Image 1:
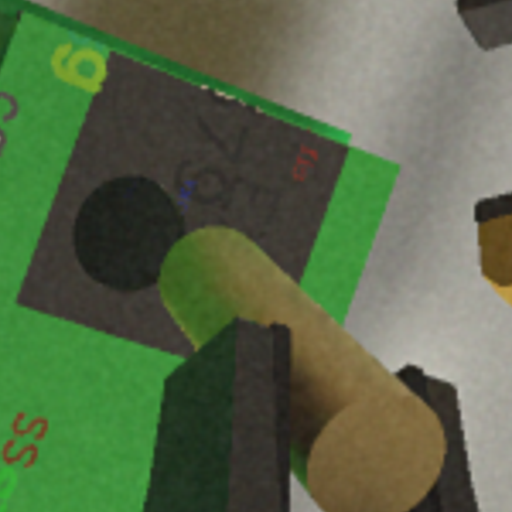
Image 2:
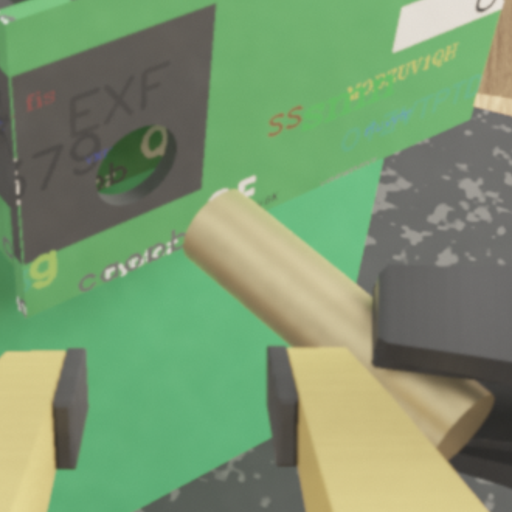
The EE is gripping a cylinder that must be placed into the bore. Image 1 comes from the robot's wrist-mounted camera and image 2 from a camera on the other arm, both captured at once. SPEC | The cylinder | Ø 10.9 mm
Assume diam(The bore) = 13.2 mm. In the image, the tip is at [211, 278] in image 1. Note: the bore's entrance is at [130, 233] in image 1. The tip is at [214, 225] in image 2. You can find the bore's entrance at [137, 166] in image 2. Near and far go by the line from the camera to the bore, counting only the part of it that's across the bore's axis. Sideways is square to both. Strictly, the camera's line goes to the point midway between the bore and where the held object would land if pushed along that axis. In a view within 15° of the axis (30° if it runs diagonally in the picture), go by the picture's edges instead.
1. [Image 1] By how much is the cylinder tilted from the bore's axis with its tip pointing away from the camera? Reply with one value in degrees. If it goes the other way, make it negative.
1
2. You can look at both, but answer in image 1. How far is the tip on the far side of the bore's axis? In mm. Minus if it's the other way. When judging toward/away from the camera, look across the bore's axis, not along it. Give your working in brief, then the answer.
Image 1: tip at [211, 278], bore at [130, 233]
Image 2: tip at [214, 225], bore at [137, 166]
Let g be the gap along the axis, d the offset away from image 1's camera, and s the offset downward in image 1
s ≈ -0.1 mm
In image 1 it looks 9.3 mm out along the axis: 0.36 g + 0.93 d = 9.3
In image 2 it looks 12.2 mm out along the axis: 0.78 g - 0.47 d + 0.41 s = 12.2
Solving: g = 17.6 mm, d = 3.2 mm
So: 3.2
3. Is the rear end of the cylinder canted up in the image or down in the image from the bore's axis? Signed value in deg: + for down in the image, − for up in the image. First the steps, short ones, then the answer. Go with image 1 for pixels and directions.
Tip at [211, 278]
30 mm back along its center line: [319, 397]
If it were straight, that would be at [351, 352]
The difference has a component of 54.8 px down in the image
At about 12.34 px/mm, that's 54.8 / 12.34 = 4.4 mm
Its rear end leans asin(4.4 / 30) = 8° that way, so its tip points up in the image
So: 8
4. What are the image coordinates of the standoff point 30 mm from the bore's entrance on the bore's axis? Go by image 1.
[235, 292]
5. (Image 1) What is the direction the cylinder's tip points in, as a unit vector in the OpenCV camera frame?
[-0.35, -0.09, 0.93]
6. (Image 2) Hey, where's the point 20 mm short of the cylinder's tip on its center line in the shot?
[326, 318]
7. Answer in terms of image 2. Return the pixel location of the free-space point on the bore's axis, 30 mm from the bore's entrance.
[267, 304]
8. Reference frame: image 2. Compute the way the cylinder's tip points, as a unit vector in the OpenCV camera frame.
[-0.68, -0.62, 0.39]
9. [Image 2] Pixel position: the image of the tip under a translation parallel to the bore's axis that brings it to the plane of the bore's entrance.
[140, 147]
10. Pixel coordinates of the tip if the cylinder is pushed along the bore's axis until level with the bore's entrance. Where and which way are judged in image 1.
[153, 246]
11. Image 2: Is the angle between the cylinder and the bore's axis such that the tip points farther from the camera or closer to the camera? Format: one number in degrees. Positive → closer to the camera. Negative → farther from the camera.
6
